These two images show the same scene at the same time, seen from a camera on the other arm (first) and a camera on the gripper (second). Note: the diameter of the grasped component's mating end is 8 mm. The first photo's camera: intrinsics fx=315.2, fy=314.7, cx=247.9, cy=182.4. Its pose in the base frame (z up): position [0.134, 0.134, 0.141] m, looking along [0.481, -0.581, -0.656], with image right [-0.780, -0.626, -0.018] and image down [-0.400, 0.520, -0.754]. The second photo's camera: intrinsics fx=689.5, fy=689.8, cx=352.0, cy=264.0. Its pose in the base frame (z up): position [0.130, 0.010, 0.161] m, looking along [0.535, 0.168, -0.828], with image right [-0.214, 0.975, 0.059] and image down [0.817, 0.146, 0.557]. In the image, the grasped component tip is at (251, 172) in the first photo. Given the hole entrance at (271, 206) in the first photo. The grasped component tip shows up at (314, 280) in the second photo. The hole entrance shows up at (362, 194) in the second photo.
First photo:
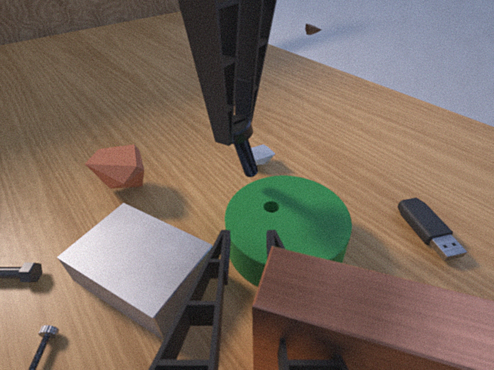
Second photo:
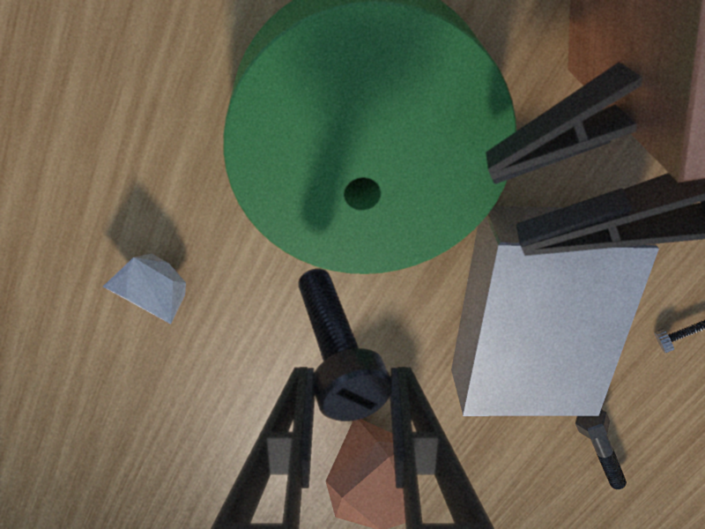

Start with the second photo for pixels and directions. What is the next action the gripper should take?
Swing the grasped component's back end 12.3 degrees left and 8.2 degrees closer to the camera, pivoting on its tip. Move the grasped component 0.0126 m right and 0.0166 m closer to the camera. Then slide it straight in.
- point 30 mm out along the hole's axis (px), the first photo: (273, 161)
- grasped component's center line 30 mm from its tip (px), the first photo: (237, 131)
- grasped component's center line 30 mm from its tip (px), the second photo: (349, 379)
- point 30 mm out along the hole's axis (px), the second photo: (373, 268)
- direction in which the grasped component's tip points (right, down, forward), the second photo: [-0.28, -0.64, 0.72]
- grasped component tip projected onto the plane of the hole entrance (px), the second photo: (313, 259)
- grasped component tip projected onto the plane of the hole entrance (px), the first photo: (251, 184)
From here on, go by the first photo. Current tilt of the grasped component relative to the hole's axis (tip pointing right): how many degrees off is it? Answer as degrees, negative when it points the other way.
+11.9
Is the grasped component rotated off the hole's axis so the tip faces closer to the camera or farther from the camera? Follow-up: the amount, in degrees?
farther, 8.7 degrees
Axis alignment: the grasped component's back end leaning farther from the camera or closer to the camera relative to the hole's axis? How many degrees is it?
closer, 8.7 degrees
